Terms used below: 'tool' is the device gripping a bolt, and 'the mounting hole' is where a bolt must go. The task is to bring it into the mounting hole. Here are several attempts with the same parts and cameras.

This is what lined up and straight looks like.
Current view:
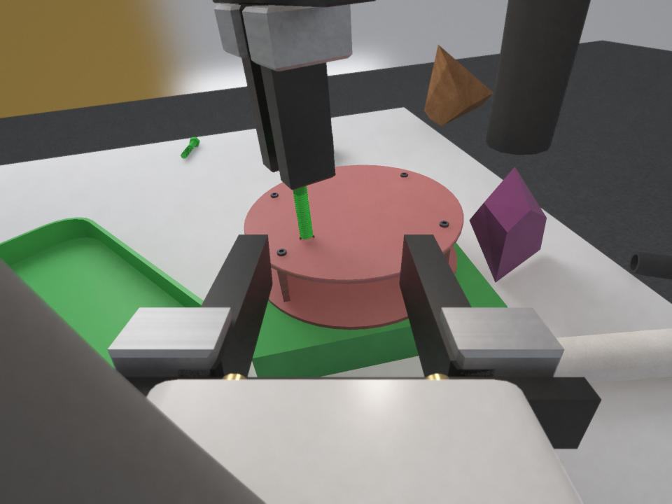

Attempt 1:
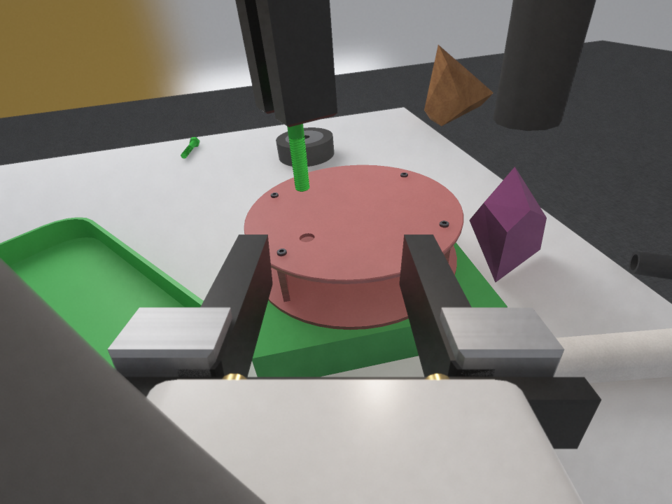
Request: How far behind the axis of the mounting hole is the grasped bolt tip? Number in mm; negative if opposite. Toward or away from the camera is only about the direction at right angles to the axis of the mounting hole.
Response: -0.3
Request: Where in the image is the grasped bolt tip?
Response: (302, 188)
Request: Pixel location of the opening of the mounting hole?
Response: (307, 237)
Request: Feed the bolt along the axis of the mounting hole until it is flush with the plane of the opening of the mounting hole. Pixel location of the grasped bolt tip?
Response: (309, 237)

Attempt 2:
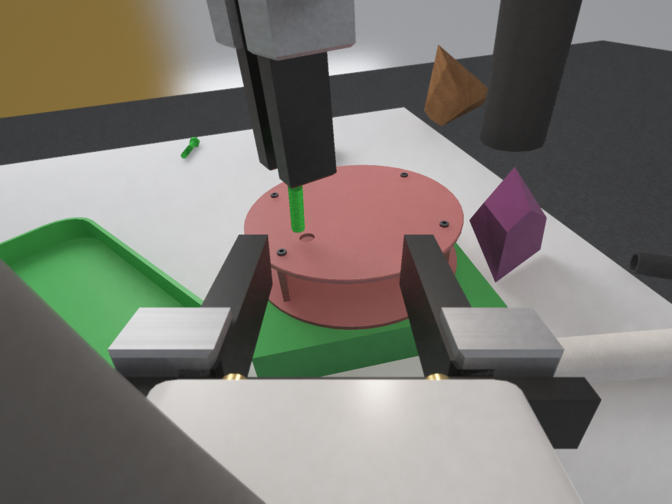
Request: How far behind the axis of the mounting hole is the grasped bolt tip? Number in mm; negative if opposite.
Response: 0.6
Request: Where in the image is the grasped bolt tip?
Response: (298, 228)
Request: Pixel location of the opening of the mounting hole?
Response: (307, 237)
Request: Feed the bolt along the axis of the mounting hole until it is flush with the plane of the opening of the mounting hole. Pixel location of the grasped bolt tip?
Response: (299, 237)

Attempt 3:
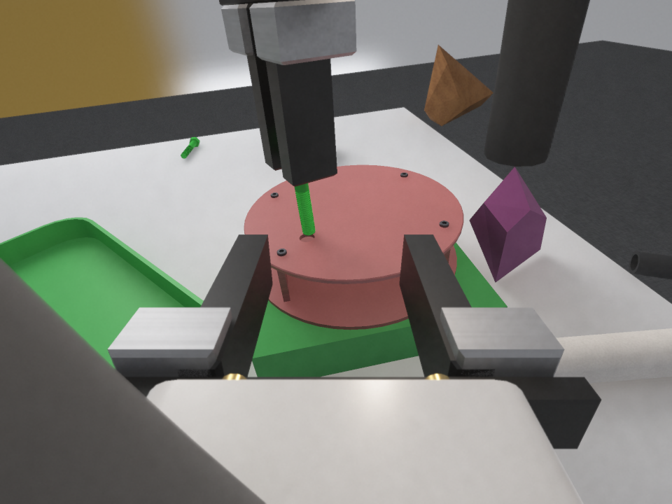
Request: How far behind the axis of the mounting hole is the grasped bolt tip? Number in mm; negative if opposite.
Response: 3.0
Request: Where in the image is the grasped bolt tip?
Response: (309, 231)
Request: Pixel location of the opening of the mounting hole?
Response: (307, 237)
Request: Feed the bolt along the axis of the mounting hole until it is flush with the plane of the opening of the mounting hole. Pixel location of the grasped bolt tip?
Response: (309, 233)

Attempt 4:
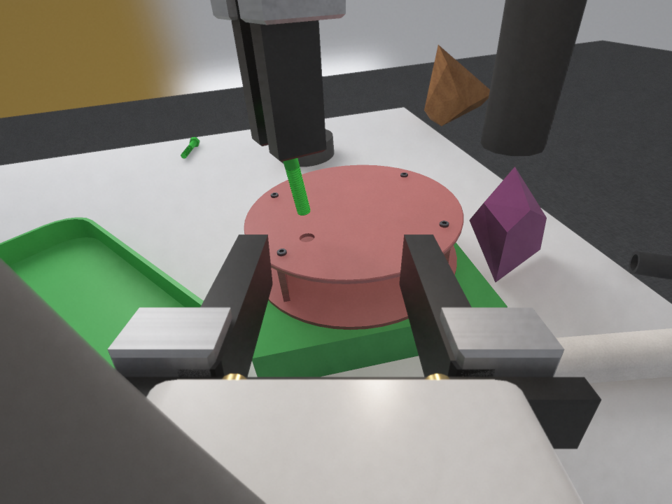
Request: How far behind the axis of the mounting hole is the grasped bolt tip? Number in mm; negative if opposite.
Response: 3.2
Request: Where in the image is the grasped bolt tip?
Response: (304, 211)
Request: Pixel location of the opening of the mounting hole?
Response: (307, 237)
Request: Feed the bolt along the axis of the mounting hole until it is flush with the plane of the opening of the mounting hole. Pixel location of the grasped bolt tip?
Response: (307, 233)

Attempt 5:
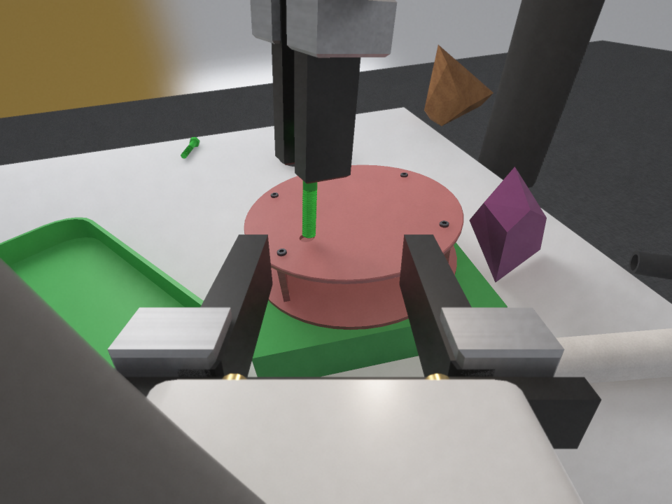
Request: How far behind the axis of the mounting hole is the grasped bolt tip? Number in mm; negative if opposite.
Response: -3.1
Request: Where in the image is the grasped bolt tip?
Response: (308, 234)
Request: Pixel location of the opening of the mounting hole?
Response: (307, 237)
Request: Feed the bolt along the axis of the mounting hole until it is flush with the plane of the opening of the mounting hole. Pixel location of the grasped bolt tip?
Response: (309, 241)

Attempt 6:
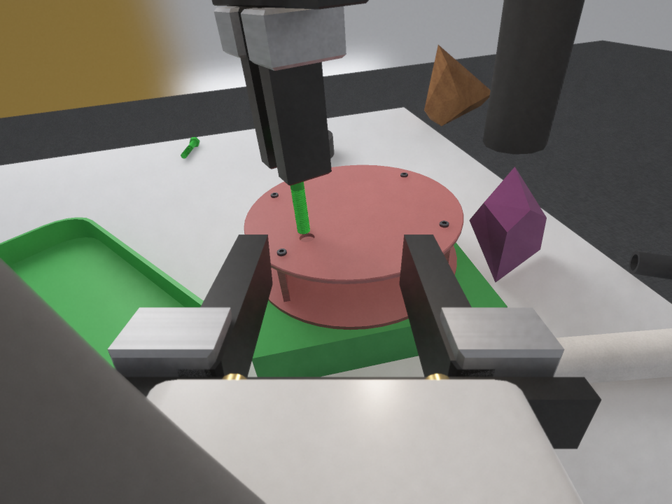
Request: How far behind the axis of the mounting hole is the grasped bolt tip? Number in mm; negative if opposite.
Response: 5.5
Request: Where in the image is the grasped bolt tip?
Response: (303, 230)
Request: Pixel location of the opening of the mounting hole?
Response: (307, 237)
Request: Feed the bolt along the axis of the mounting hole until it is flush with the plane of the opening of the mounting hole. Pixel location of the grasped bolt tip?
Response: (303, 231)

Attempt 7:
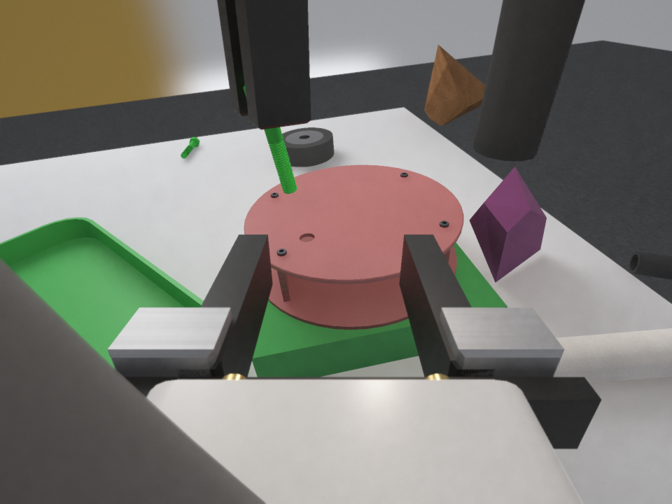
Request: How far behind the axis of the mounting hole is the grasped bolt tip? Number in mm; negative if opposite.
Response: 1.1
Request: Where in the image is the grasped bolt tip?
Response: (290, 190)
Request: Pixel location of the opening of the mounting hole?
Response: (307, 237)
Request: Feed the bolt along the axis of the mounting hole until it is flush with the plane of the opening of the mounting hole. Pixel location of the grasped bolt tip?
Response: (298, 237)
